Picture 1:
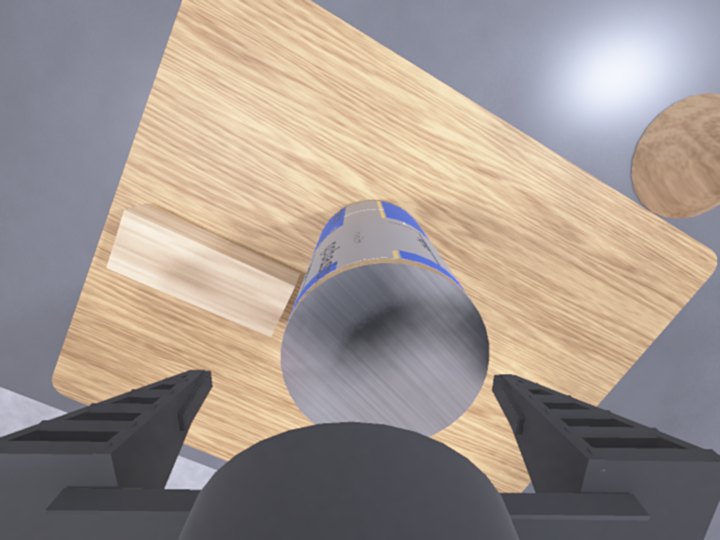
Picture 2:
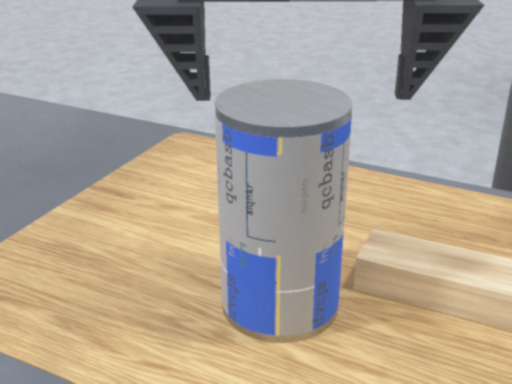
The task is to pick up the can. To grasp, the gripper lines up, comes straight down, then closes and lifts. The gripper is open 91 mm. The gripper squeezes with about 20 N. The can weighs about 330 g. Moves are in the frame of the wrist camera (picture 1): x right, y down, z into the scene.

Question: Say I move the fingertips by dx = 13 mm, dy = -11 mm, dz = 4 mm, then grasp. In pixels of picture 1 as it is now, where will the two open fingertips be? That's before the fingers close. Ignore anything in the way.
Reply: (254, 340) and (525, 344)

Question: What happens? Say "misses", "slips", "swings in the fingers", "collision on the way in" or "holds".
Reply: holds

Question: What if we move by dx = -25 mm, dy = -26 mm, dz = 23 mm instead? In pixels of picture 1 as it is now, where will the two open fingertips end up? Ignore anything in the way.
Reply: (170, 293) and (407, 297)

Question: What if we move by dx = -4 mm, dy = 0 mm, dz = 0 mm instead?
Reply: (201, 378) and (481, 382)
